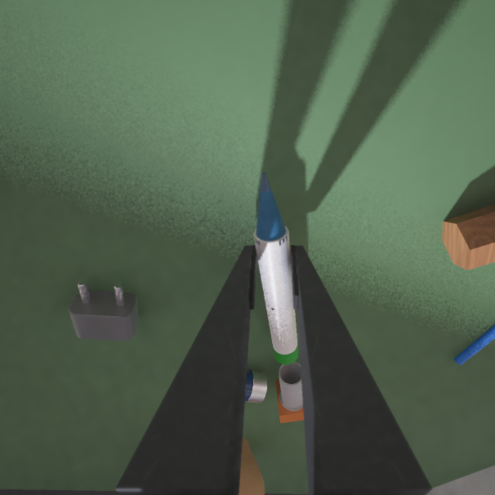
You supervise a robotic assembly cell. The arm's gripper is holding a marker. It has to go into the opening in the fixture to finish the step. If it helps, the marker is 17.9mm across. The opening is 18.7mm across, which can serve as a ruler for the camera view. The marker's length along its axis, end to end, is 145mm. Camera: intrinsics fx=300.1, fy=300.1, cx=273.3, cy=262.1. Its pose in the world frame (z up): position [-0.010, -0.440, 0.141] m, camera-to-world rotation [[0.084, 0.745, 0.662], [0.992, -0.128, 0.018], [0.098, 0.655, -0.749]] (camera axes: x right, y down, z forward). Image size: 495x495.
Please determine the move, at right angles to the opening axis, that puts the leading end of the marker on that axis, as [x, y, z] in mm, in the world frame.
[0.0, 2.4, 0.2]

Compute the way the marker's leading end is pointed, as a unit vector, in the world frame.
[1.00, 0.01, 0.02]

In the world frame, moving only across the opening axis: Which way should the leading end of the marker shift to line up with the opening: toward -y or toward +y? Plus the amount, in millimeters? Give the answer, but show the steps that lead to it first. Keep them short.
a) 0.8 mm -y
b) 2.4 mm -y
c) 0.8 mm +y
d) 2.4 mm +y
Move to the right ≈ 2.4 mm, along [0.00, 1.00, 0.05]
Move further from the camera ≈ -0.1 mm, along [0.00, 0.05, -1.00]
y: 2.4 × 1.0 + -0.1 × 0.05 = 2.4 mm
So: d

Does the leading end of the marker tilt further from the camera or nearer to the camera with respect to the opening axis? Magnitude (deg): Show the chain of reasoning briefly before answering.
Leading end at (286, 354)
50 mm back along its center line: (281, 311)
If it were straight, that would be at (282, 312)
The difference has a component of 1.0 px further from the camera
At about 1.22 px/mm, that's 1.0 / 1.22 = 0.8 mm
Its back end leans asin(0.8 / 50) = 1° that way, so its leading end points nearer to the camera
So: 1° nearer

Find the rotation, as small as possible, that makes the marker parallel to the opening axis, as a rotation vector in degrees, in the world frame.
[0, 1, -1]

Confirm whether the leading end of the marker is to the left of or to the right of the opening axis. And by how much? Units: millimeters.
2.4 mm left

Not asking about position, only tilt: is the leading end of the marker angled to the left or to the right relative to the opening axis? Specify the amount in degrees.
1° right

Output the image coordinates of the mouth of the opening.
(291, 372)

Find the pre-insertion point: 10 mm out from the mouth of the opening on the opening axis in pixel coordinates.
(290, 366)

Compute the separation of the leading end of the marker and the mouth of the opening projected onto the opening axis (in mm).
27.9

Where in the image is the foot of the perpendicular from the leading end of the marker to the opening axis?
(289, 354)

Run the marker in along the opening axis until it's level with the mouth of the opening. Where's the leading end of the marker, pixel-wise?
(288, 373)
